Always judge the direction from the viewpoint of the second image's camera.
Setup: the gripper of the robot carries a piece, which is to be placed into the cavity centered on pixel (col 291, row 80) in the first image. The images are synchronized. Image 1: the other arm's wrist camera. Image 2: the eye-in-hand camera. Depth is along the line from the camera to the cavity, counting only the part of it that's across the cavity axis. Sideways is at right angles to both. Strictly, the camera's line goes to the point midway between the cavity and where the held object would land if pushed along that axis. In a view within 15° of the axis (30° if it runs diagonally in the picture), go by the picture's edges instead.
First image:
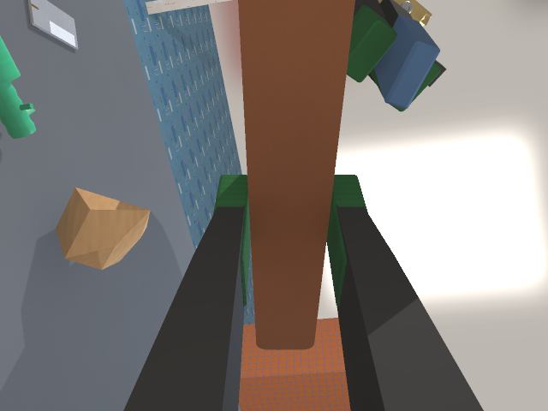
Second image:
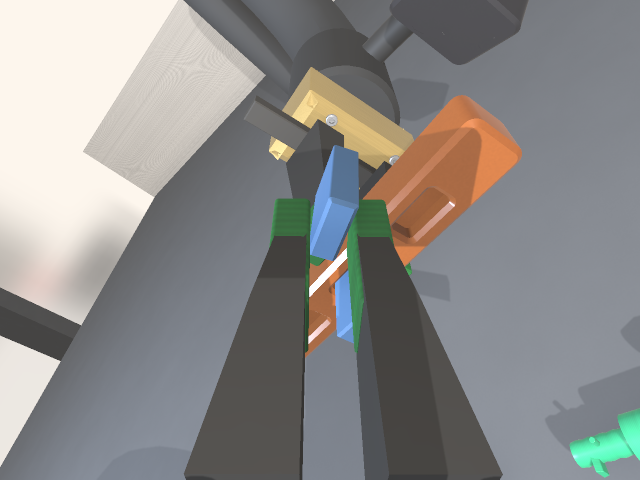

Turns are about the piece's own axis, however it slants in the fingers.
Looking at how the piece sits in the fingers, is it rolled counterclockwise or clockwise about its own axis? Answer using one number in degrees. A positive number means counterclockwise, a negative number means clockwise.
-16.4
